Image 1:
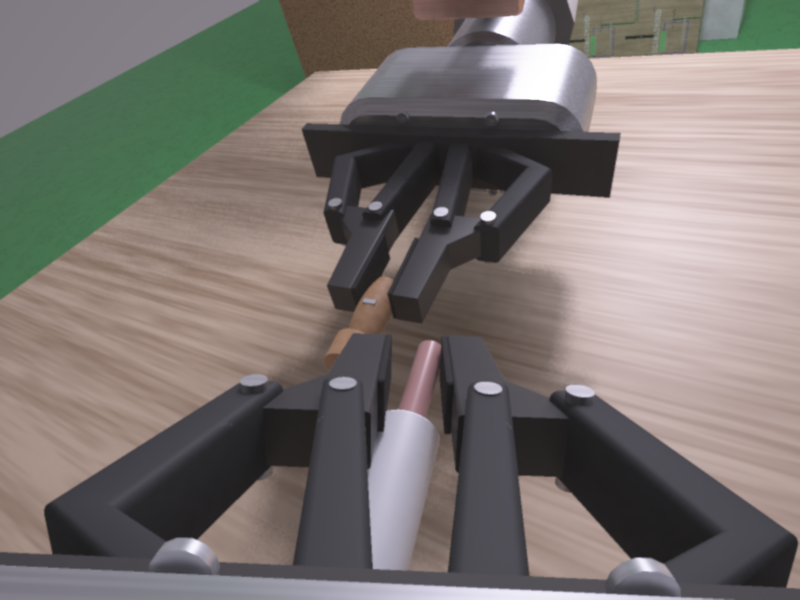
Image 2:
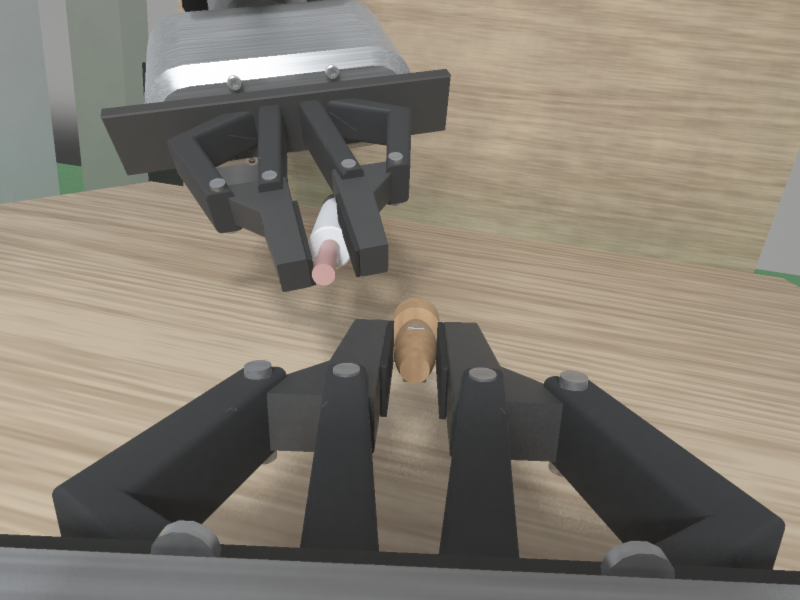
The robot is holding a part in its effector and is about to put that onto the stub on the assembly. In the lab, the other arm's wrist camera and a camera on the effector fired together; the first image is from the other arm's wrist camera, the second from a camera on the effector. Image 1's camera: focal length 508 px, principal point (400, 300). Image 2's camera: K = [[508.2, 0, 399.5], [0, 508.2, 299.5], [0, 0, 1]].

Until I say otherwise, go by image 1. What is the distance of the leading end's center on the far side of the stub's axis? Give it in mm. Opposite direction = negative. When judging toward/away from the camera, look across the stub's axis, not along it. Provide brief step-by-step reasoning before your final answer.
Image 1: leading end at (345, 369), stub at (431, 349)
Image 2: leading end at (416, 318), stub at (323, 274)
Let g be the gap along the axis, d the offset away from image 1's camera, and s the offset to the right in image 1
s ≈ -18.6 mm
In image 1 it looks -11.9 mm out along the axis: 0.76 g - 0.65 d - 0.07 s = -11.9
In image 2 it looks 5.6 mm out along the axis: 0.36 g + 0.74 d + 0.56 s = 5.6
Solving: g = 0.8 mm, d = 21.3 mm
So: 21.3

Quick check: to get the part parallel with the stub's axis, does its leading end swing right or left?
right

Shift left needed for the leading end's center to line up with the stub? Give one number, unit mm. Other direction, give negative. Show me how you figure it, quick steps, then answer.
Leading end at (345, 369), stub at (431, 349)
Gap along the axis ≈ 1.0 mm
Pushed straight on, it lands at (343, 371)
Its miss has a component of 73.4 px left
Scale that way ≈ 3.94 px/mm
Offset = 73.4 / 3.94 = 18.6 mm
So: -18.6

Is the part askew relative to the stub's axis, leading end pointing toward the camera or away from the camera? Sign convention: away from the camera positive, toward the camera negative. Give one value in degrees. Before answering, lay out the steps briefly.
Leading end at (345, 369)
30 mm back along its center line: (384, 290)
If it were straight, that would be at (377, 296)
The difference has a component of 8.8 px toward the camera
At about 2.29 px/mm, that's 8.8 / 2.29 = 3.8 mm
Its rear end leans asin(3.8 / 30) = 7° that way, so its leading end points away from the camera
So: 7

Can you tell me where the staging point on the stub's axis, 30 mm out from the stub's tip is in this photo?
(454, 271)

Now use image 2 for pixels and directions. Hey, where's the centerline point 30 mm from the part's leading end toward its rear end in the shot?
(414, 364)

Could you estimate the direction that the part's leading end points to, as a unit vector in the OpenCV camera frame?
[0.04, -0.30, 0.95]

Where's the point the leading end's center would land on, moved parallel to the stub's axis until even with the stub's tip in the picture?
(415, 317)

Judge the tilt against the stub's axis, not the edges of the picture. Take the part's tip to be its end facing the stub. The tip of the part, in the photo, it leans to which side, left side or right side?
right

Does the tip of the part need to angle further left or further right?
Further left
